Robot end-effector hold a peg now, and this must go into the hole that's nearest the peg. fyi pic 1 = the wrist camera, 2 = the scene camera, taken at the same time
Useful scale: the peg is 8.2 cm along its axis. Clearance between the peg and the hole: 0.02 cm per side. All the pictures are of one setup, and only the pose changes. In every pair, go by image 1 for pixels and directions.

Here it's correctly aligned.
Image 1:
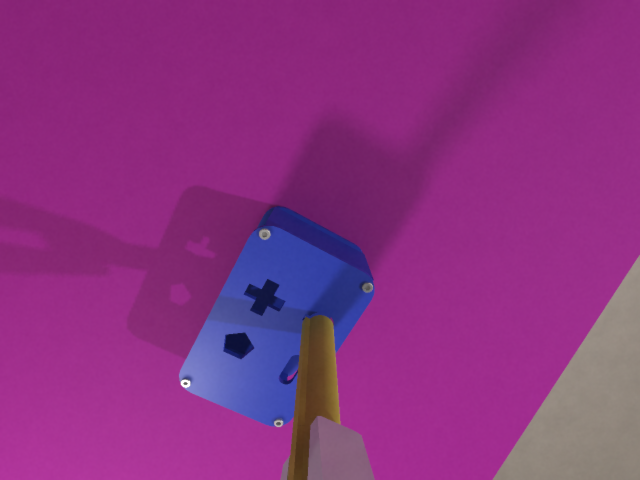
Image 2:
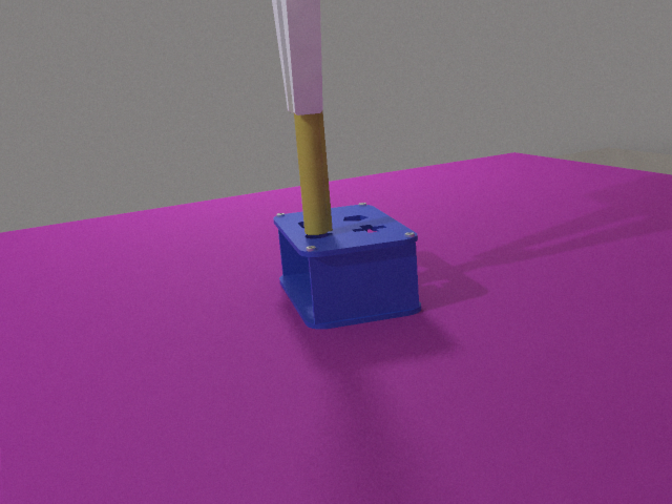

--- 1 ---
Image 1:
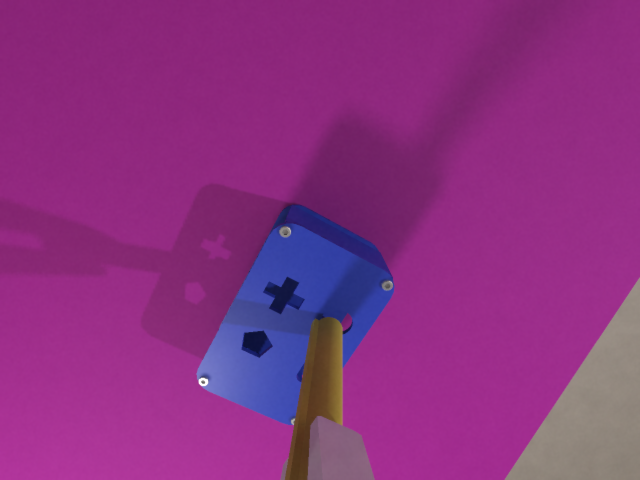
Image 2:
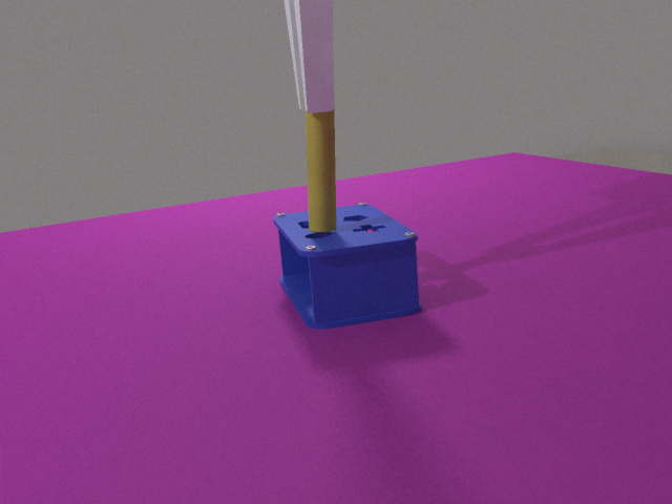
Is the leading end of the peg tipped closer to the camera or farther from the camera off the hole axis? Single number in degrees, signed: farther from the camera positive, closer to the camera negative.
1.3
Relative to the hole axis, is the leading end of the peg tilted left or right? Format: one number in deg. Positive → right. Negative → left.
3.7
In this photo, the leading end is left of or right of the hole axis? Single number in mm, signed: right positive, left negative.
-5
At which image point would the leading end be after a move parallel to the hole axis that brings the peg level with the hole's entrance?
[328, 326]
